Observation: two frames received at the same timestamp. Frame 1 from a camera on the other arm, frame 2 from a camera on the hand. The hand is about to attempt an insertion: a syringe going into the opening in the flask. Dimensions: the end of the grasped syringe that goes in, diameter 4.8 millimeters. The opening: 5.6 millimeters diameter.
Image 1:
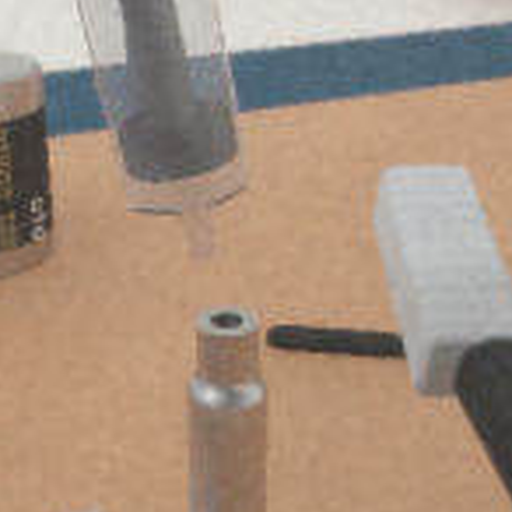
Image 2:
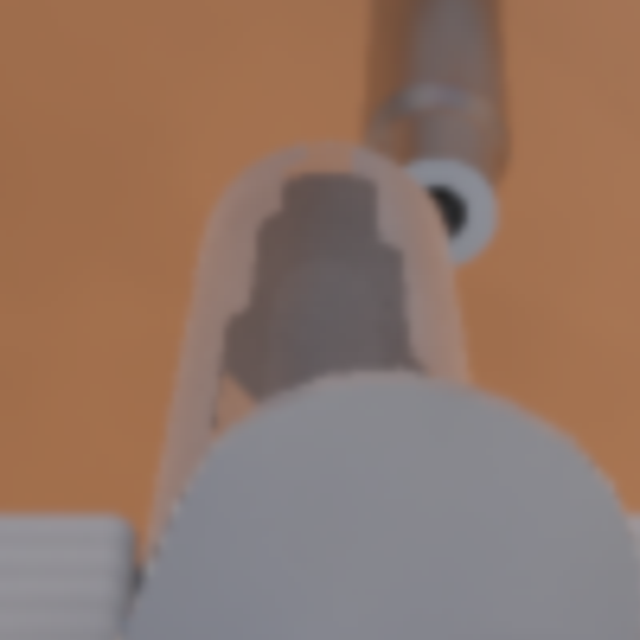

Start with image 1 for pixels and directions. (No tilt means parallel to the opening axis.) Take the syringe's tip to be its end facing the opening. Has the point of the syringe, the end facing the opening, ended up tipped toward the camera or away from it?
Away from it

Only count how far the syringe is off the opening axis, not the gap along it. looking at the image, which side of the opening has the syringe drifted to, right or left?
left

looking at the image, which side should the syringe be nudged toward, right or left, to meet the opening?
right

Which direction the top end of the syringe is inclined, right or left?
It is inclined to the left.

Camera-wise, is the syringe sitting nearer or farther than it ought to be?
nearer

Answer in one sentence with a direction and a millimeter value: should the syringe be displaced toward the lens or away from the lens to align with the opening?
It should be displaced 11.5 mm away from the lens.
